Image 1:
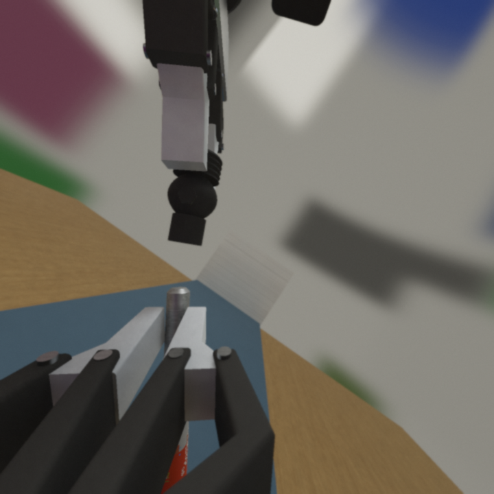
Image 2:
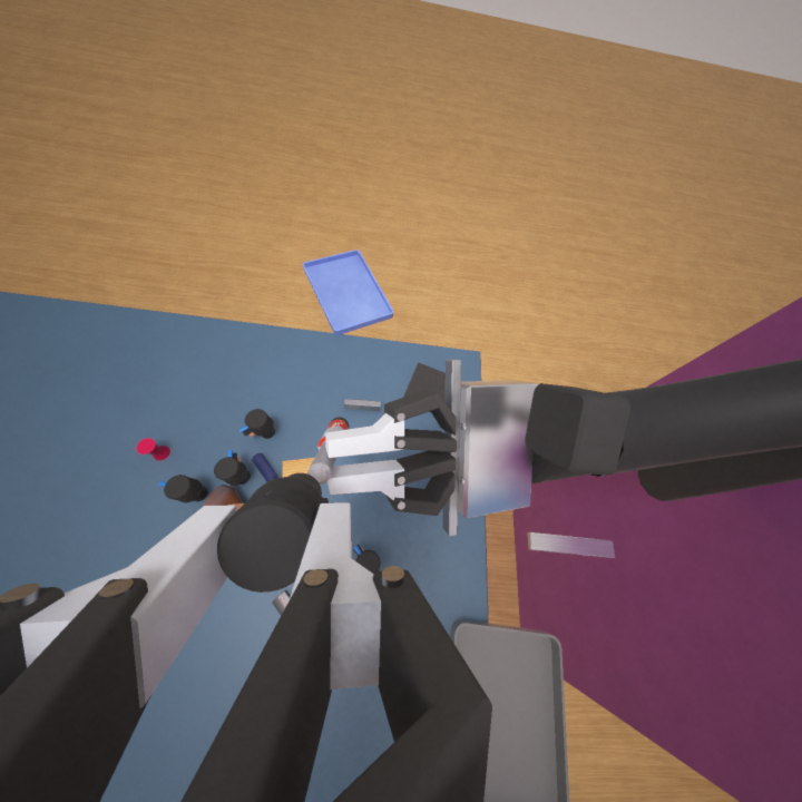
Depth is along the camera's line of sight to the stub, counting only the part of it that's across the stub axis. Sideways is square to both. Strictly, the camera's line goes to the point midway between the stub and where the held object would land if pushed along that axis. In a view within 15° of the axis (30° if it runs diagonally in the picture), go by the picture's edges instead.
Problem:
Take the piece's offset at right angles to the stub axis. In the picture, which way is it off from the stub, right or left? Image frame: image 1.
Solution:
right

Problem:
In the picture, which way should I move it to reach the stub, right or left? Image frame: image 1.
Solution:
left

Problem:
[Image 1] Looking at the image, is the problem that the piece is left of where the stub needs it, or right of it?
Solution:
It's right of it.

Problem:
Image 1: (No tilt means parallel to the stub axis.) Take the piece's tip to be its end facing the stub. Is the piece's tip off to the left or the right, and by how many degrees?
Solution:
The left, 7°

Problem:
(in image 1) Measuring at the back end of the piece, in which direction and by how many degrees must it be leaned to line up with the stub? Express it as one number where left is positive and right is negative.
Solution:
+7°

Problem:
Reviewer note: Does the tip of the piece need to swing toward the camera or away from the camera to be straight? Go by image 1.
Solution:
The tip needs to swing 4° toward the camera.

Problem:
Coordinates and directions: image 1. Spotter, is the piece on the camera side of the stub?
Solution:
No

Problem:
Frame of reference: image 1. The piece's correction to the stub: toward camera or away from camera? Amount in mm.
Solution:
Toward camera, 3.6 mm.
